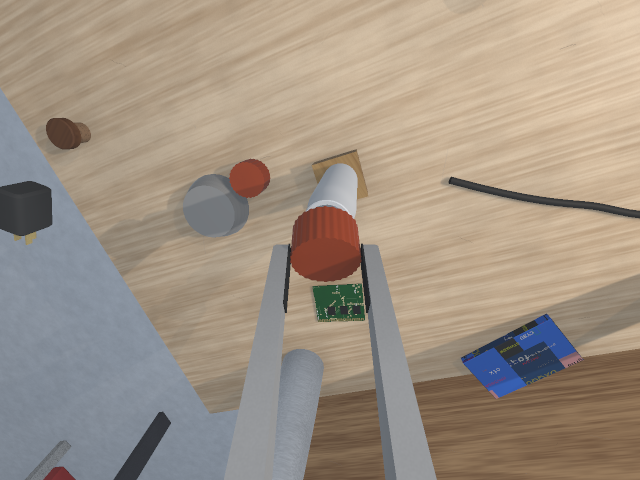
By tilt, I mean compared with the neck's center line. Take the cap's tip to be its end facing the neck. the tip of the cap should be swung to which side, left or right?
right

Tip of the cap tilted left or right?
Left

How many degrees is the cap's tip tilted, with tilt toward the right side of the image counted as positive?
-13°

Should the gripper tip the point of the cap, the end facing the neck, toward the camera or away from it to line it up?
Away from it

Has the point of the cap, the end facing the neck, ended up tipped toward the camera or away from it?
Toward the camera
